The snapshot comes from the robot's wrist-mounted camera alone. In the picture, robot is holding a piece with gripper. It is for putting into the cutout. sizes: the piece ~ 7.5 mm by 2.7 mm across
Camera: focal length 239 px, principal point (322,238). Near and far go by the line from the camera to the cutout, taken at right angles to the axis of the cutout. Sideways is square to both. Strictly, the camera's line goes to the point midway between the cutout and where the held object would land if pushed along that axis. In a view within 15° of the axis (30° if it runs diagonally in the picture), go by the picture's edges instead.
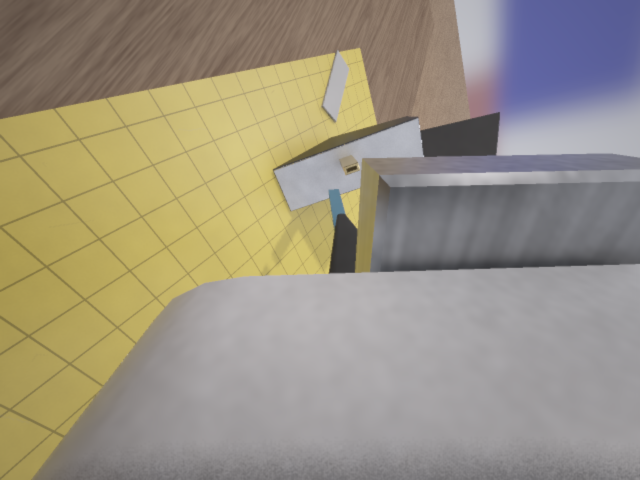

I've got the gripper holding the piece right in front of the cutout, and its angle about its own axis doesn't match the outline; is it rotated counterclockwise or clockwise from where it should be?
It's rotated 18° clockwise from where it should be.

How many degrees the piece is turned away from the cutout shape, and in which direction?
18° clockwise

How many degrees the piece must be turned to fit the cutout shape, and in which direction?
18° counterclockwise

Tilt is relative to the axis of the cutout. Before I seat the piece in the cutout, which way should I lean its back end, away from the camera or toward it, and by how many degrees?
Toward the camera, by 2 degrees.

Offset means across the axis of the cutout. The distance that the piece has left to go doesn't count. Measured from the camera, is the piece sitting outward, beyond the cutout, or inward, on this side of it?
Outward

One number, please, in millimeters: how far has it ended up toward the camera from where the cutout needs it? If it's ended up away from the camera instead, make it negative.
-7.5 mm

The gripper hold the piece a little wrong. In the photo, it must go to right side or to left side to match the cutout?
Right side

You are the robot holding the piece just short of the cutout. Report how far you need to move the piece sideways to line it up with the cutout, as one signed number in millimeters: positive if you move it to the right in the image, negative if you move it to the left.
+17.9 mm

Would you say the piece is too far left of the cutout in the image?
Yes
